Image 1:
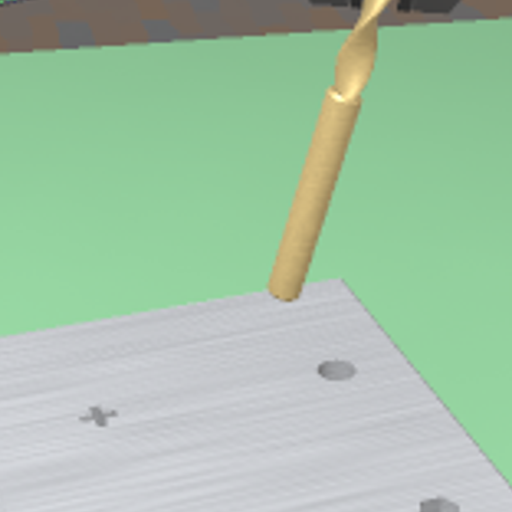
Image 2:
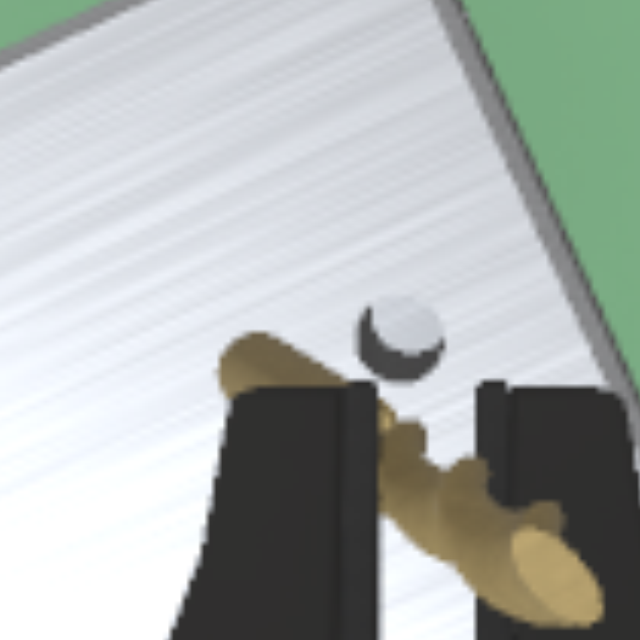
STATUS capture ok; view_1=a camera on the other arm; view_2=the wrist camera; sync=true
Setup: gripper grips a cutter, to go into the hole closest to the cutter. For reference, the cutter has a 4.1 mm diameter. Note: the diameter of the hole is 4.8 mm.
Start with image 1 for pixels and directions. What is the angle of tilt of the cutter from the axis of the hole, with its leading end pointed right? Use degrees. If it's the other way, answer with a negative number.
-15

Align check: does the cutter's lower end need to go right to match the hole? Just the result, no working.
Yes
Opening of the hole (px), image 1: [336, 370]
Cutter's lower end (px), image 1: [282, 293]
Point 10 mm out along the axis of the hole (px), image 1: [339, 298]
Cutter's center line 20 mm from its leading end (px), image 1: [331, 138]
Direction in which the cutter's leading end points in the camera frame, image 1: [-0.27, 0.74, 0.62]
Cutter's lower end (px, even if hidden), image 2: [256, 371]
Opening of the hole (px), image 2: [399, 339]
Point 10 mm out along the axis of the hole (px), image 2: [390, 362]
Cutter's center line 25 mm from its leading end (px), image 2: [356, 439]
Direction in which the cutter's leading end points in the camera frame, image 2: [-0.24, -0.17, 0.96]
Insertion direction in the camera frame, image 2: [0.02, -0.18, 0.98]
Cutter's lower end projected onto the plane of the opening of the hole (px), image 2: [275, 346]
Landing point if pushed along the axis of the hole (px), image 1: [282, 369]
